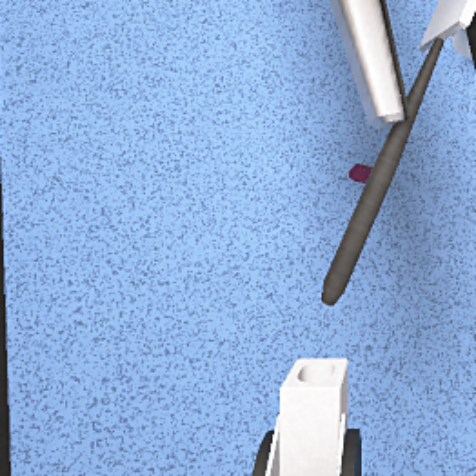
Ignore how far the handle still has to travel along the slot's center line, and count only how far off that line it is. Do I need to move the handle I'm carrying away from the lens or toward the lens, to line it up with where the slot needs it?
I need to move it toward the lens.
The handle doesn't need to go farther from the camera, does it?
No, it doesn't.
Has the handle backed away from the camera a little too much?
Yes
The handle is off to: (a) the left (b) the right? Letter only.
b
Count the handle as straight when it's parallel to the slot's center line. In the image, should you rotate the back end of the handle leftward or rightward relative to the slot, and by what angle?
Leftward, 23.0°
